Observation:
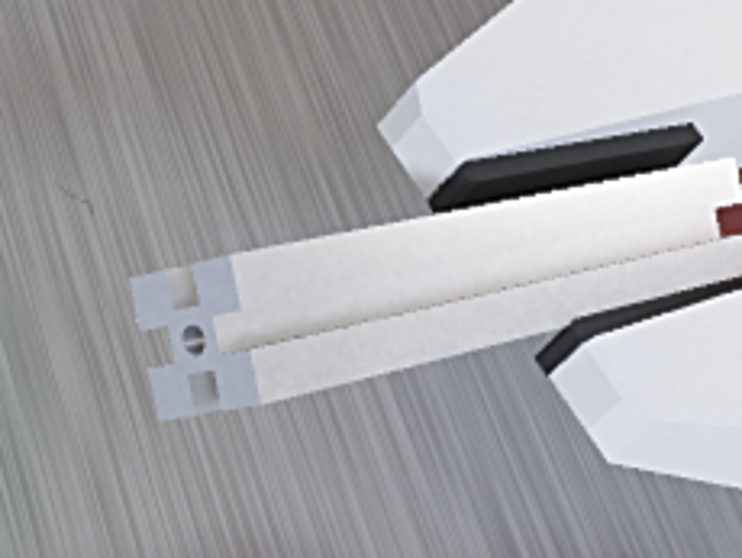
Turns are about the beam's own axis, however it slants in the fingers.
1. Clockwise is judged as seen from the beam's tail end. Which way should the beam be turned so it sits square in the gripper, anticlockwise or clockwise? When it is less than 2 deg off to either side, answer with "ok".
clockwise
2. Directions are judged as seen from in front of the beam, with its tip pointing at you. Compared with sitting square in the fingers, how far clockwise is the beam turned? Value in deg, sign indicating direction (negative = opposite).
28
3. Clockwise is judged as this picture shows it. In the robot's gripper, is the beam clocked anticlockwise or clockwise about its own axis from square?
clockwise
